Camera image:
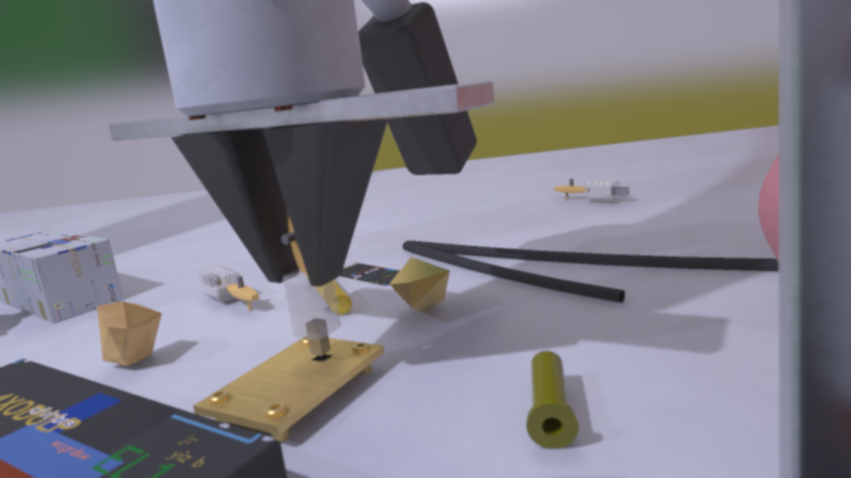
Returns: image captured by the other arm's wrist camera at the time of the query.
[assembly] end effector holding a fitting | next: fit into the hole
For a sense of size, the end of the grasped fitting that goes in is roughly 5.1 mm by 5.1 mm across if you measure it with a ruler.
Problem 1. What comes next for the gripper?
It's lined up and straight, so slide it straight in.
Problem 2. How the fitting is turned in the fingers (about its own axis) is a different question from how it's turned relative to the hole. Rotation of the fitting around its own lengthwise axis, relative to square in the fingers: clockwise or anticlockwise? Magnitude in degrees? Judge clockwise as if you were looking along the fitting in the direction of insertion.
Unclear from this view: probably between 23° clockwise and 7° anticlockwise. A closer look or another angle would help.
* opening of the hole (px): [321, 357]
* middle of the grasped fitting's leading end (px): [320, 351]
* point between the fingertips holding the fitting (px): [305, 280]
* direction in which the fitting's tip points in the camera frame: [0.11, 0.96, 0.25]
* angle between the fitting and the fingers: 0°
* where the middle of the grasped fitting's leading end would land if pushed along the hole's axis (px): [321, 357]
